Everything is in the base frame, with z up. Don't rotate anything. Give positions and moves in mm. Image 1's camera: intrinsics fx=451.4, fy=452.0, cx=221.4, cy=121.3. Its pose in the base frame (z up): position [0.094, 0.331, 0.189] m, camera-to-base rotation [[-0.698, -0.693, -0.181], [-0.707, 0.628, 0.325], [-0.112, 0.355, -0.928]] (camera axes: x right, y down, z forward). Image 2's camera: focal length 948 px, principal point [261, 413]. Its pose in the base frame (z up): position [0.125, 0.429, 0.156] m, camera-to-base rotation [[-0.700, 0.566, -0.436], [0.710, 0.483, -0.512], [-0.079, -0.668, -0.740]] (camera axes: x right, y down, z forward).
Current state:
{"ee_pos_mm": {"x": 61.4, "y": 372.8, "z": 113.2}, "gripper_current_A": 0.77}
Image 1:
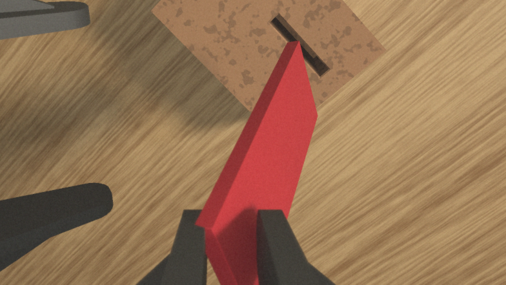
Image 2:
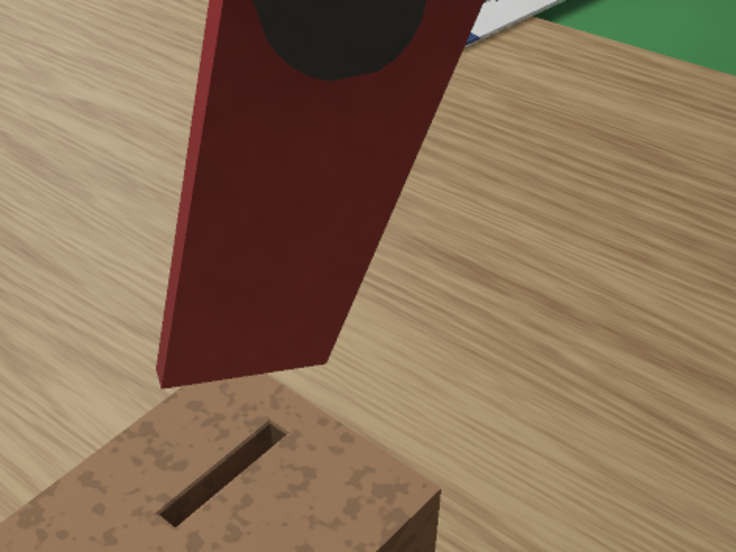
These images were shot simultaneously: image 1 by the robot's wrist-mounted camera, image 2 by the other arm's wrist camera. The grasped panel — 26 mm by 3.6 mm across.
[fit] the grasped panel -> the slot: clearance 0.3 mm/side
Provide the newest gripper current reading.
0.77 A
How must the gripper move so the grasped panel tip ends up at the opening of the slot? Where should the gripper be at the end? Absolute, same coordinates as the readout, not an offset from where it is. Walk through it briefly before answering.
Now at {"x": 61.4, "y": 372.8, "z": 113.2}
Move by {"x": 4.0, "y": -3.6, "z": -24.6}
x: 61.4 + 4.0 = 65.4
y: 372.8 - 3.6 = 369.2
z: 113.2 - 24.6 = 88.6
Final answer: {"x": 65.4, "y": 369.2, "z": 88.6}
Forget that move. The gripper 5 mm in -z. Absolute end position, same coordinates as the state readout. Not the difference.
{"x": 61.4, "y": 372.8, "z": 108.2}
